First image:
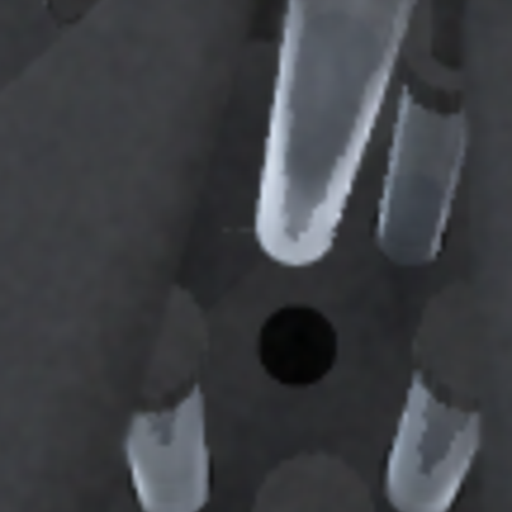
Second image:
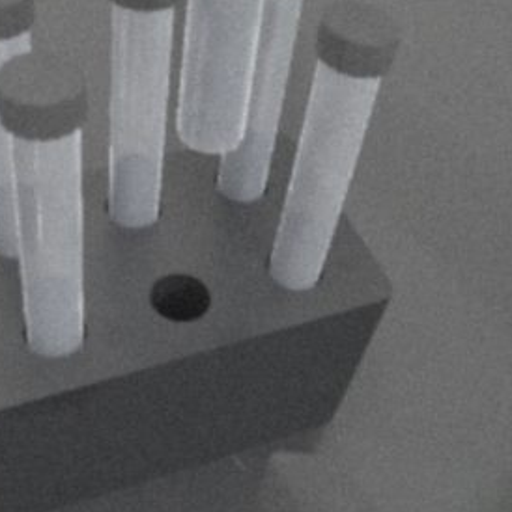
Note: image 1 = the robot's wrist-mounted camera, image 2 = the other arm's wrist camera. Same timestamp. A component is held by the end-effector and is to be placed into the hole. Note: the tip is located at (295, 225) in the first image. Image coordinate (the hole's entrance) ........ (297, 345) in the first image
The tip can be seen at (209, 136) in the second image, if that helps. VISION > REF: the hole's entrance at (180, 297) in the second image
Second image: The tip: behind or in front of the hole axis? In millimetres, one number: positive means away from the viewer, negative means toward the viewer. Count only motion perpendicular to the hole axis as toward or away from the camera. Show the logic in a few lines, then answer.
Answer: The second image: tip at (209, 136), hole at (180, 297)
The first image: tip at (295, 225), hole at (297, 345)
Let g be the gap along the axis, d the offset away from the second image's camera, and s the offset to the right in the second image
s ≈ 0.9 mm
In the second image it looks 21.5 mm out along the axis: 0.62 g + 0.79 d = 21.5
In the first image it looks 11.9 mm out along the axis: 0.3 g - 0.89 d - 0.34 s = 11.9
Solving: g = 36.5 mm, d = -1.4 mm
=> -1.4
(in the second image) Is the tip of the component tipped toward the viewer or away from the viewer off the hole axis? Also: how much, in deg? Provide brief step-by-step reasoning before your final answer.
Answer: Tip at (209, 136)
10 mm back along its center line: (217, 71)
If it were straight, that would be at (217, 76)
The difference has a component of 6.3 px away from the viewer
At about 4.71 px/mm, that's 6.3 / 4.71 = 1.3 mm
Its tail end leans asin(1.3 / 10) = 7° that way, so its tip points toward the viewer
=> 7° toward
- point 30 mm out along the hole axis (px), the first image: (305, 257)
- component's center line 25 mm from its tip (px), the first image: (312, 155)
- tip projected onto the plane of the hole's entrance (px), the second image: (184, 304)
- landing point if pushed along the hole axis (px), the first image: (287, 336)
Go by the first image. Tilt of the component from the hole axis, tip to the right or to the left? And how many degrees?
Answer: 3° left
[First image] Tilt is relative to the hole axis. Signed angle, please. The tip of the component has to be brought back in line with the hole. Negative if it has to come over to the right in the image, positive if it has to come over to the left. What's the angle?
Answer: -3°
